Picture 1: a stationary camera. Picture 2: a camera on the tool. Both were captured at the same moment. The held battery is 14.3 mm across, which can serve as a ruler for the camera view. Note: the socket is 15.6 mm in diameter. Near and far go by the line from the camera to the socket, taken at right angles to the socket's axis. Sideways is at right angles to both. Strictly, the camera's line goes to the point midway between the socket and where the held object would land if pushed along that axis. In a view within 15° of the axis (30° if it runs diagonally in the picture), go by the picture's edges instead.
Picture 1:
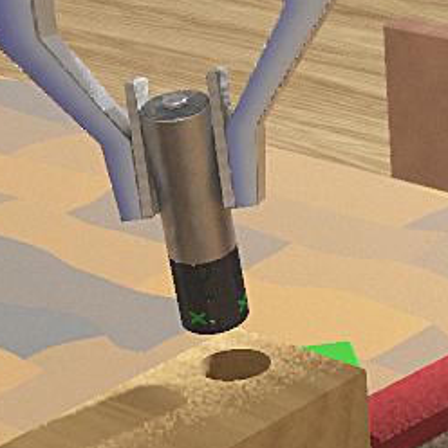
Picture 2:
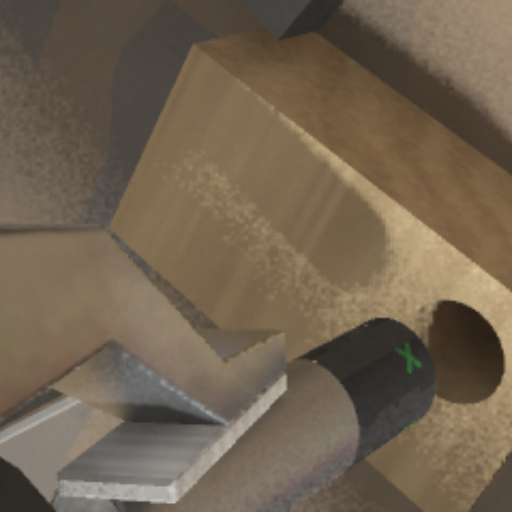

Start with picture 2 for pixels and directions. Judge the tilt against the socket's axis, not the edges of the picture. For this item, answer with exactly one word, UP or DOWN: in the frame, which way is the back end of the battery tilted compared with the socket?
UP
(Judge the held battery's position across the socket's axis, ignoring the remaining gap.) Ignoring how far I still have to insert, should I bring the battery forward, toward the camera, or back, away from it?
I should bring it forward.
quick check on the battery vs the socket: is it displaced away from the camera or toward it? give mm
away from the camera, 0.6 mm
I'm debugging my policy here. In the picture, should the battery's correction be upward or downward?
Downward
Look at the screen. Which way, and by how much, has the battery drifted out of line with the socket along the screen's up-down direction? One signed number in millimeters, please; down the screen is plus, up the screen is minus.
-4.0 mm
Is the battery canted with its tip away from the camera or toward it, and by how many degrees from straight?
Tip toward the camera, 3°
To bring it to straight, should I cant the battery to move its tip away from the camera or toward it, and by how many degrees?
Tip away from the camera, 3°
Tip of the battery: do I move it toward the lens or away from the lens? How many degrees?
Away from the lens, 3°
